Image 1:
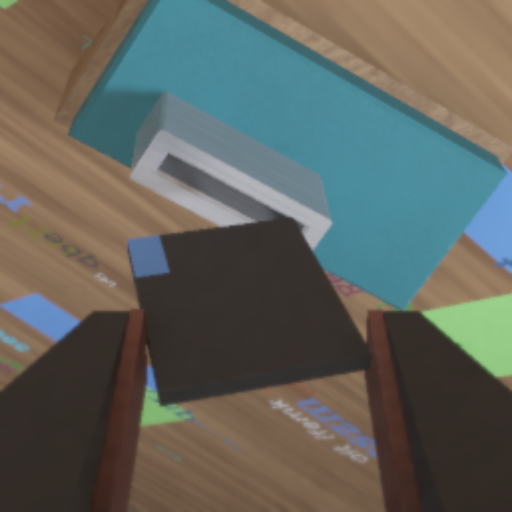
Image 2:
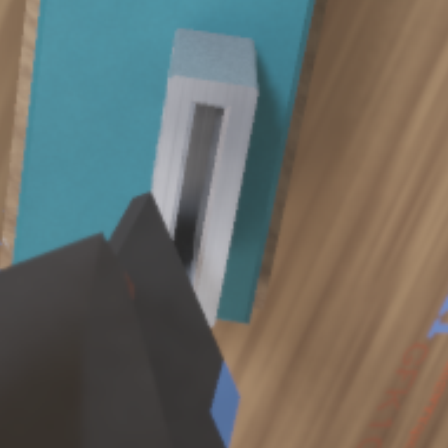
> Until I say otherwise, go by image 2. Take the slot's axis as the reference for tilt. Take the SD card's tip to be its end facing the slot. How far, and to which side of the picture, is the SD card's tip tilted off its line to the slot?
8° to the right
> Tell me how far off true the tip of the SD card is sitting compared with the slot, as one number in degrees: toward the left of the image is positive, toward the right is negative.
-8°
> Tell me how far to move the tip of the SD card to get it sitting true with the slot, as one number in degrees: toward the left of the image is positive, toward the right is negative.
8°
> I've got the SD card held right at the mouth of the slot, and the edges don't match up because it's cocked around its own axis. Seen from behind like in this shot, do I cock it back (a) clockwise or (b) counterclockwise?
a
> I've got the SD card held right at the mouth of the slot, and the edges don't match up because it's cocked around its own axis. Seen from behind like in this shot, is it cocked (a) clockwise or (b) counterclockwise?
b
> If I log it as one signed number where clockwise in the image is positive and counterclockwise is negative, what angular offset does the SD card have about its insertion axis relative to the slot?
-32°
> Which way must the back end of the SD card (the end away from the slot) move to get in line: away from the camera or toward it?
Away from the camera
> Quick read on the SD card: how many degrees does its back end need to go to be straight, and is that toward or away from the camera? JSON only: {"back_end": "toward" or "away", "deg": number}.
{"back_end": "away", "deg": 8}
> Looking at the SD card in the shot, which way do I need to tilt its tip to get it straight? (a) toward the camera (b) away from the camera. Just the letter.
a
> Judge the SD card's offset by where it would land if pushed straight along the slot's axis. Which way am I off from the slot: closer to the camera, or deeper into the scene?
Deeper into the scene.
